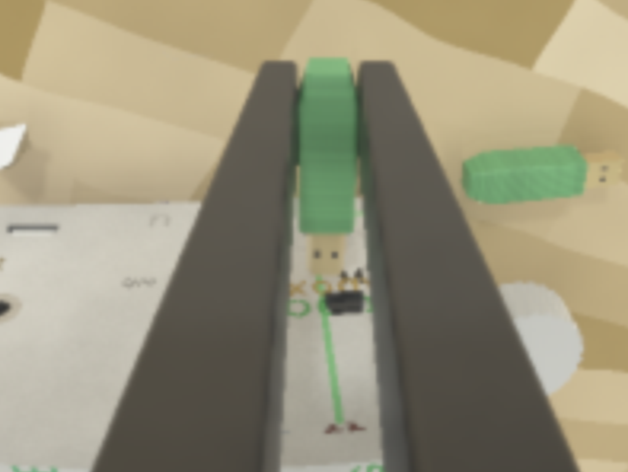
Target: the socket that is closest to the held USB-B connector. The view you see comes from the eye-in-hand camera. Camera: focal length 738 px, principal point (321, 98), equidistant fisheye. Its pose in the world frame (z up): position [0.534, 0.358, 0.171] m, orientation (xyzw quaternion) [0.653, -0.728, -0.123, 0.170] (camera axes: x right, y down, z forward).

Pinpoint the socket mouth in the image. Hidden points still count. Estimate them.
(345, 302)
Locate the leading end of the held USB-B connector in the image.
(325, 266)
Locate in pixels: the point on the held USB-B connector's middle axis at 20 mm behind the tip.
(326, 184)
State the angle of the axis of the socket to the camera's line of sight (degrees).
50
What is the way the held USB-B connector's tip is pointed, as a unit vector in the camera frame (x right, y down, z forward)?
[-0.01, 0.91, 0.41]
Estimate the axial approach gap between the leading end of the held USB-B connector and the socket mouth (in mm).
7.3
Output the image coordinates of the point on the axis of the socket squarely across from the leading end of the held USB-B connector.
(345, 275)
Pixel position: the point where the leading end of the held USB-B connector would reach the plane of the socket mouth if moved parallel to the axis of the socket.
(325, 292)
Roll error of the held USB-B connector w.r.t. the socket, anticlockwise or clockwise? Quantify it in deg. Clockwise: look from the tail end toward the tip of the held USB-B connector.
Hard to tell from this view: probably between 15° clockwise and 17° anticlockwise. A closer look or another angle would help.
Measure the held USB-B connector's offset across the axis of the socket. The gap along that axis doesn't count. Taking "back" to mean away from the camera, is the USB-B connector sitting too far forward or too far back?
too far back
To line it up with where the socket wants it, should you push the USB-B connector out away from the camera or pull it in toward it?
Pull in
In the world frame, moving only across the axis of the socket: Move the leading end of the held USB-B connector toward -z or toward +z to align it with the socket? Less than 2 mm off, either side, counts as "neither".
+z
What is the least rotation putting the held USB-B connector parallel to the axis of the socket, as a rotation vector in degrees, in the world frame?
[0, 1, 1]
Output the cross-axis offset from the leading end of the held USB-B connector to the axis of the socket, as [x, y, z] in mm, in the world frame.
[-0.3, -3.8, 3.6]
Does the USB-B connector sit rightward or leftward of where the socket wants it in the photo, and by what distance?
Leftward, 4.2 mm
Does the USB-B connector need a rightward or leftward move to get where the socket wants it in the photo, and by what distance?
Rightward, 4.2 mm
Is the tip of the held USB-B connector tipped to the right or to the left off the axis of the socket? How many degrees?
1° left
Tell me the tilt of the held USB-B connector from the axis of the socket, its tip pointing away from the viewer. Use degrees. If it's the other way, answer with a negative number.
1
